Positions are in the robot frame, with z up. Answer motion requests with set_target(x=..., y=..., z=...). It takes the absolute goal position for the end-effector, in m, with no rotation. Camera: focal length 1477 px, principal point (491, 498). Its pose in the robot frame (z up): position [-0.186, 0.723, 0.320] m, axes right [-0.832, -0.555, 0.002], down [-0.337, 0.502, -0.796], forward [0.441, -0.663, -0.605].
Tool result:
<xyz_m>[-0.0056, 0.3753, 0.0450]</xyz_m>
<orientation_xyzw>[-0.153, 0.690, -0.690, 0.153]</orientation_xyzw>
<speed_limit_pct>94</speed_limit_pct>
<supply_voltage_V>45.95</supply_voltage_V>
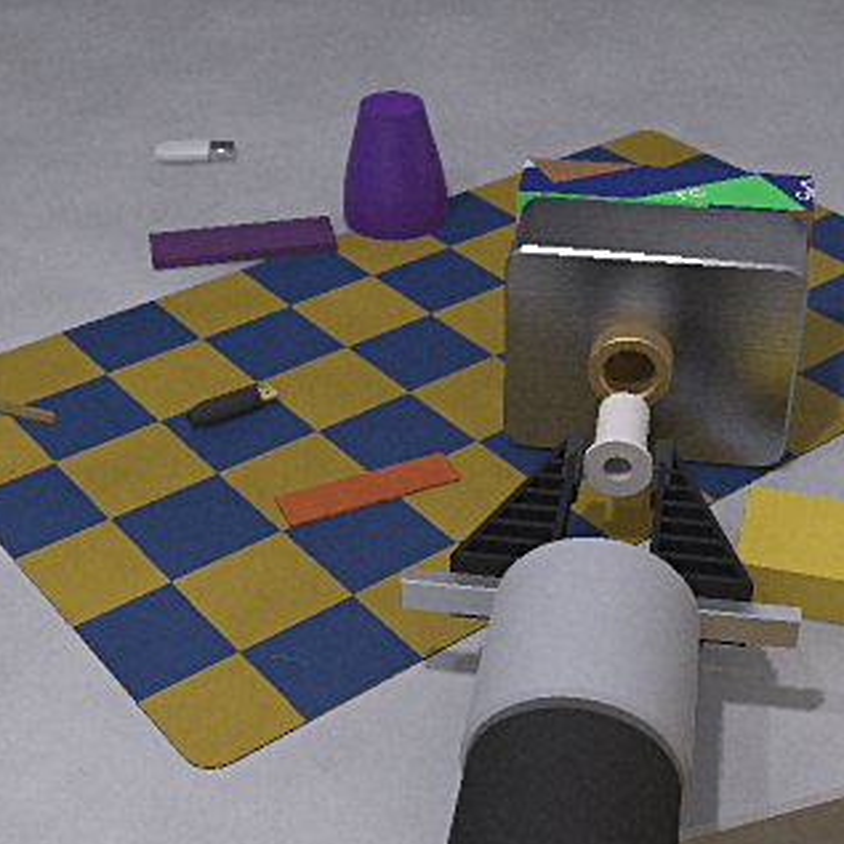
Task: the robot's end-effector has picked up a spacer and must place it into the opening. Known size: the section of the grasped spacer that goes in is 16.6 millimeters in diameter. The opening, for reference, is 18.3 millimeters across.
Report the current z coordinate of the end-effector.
0.0450
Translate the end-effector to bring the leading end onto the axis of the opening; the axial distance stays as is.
set_target(x=-0.0057, y=0.3752, z=0.0508)
